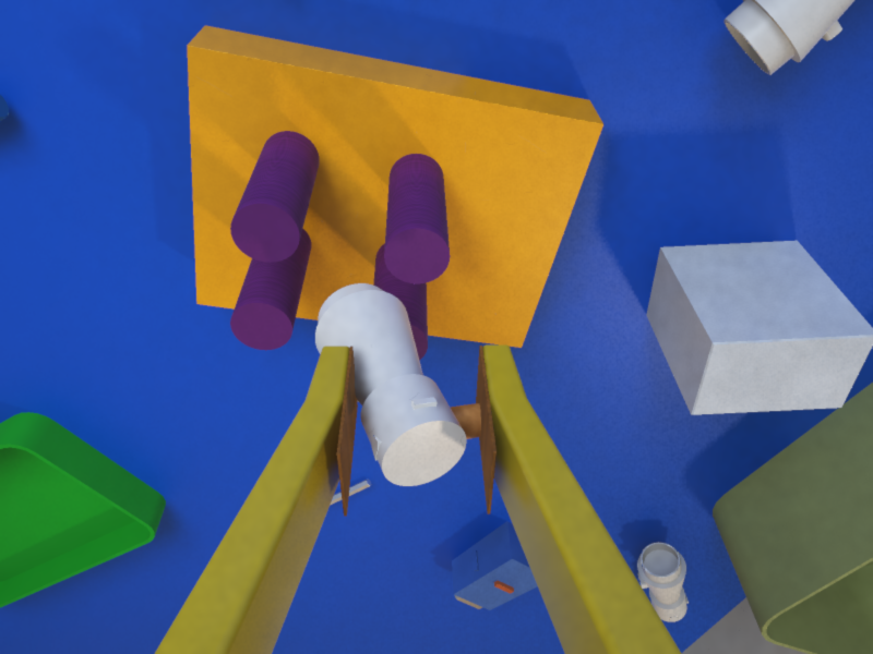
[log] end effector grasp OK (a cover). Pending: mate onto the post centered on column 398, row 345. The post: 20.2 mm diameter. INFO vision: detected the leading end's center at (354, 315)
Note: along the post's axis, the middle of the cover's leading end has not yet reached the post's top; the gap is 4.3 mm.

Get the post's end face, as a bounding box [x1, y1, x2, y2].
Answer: [368, 322, 427, 367]
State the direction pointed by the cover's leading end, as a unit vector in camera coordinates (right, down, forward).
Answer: [-0.37, -0.58, 0.73]
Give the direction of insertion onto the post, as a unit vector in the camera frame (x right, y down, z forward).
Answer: [-0.03, -0.63, 0.78]
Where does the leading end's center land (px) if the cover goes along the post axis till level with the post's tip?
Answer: (355, 307)
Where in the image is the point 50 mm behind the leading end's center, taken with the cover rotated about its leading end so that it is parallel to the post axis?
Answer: (341, 433)
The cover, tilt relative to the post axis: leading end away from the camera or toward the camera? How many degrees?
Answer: Away, 3 degrees
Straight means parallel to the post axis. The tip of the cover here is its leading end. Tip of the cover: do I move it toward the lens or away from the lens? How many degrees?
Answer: Toward the lens, 3°
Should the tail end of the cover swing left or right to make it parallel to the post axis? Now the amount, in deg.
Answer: Left, 20 degrees
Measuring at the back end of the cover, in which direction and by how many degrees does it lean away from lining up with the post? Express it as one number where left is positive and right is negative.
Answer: -20°
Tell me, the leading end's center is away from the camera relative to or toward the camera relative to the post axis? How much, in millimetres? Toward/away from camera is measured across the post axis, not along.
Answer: Toward, 15.1 mm
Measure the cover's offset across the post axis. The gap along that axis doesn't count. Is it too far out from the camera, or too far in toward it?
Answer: Too far in toward the camera, 15.1 mm.
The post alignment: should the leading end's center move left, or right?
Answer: Right
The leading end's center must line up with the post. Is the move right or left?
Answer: Right
